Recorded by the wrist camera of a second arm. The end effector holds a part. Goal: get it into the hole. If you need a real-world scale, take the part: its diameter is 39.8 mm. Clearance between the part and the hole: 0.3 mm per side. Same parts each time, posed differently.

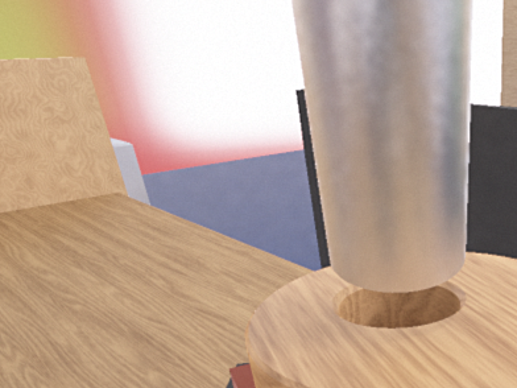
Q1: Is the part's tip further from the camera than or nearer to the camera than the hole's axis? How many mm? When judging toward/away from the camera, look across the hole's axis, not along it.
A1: nearer, 12 mm
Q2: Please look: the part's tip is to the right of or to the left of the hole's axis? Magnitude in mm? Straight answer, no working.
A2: right, 1 mm

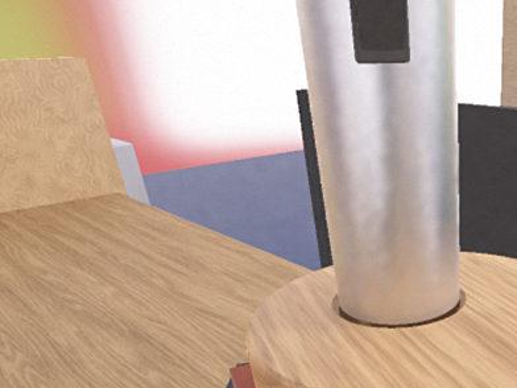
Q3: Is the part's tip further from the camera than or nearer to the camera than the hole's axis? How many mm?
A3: 0 mm
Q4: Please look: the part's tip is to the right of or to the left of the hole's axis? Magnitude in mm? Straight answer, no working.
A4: 0 mm

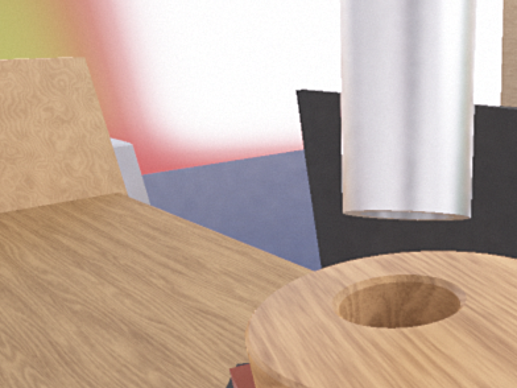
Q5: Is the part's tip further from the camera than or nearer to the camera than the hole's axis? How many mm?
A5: further, 5 mm
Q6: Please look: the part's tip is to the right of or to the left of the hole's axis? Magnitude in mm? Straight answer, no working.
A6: right, 4 mm
